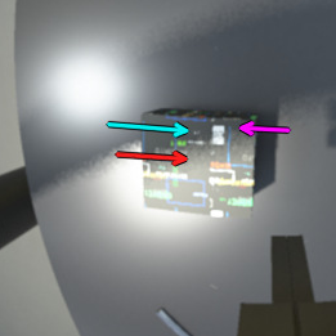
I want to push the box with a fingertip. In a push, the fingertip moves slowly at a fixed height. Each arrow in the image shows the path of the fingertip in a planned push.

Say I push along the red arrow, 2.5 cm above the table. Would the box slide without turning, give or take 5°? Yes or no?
Yes
